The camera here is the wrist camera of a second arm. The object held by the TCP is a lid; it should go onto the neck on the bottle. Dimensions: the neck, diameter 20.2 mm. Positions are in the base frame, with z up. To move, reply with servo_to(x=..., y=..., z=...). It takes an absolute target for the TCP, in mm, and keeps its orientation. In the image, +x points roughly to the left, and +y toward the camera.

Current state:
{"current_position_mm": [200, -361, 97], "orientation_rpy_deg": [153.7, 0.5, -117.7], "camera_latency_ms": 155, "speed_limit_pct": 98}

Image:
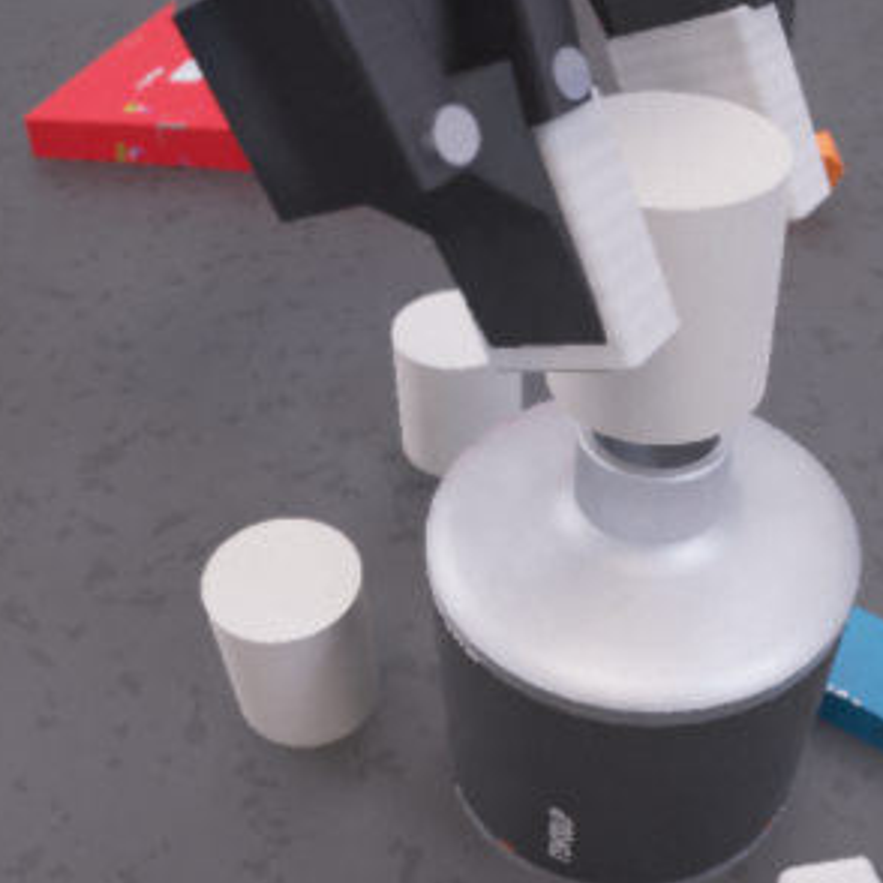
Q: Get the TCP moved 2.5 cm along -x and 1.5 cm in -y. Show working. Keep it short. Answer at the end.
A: Now at [200, -361, 97]
Move by [-25, -15, 0]
x: 200 - 25 = 175
y: -361 - 15 = -376
z: 97 + 0 = 97
Answer: servo_to(x=175, y=-376, z=97)
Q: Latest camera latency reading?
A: 155 ms
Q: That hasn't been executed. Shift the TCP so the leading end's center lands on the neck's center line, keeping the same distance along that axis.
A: servo_to(x=199, y=-362, z=97)
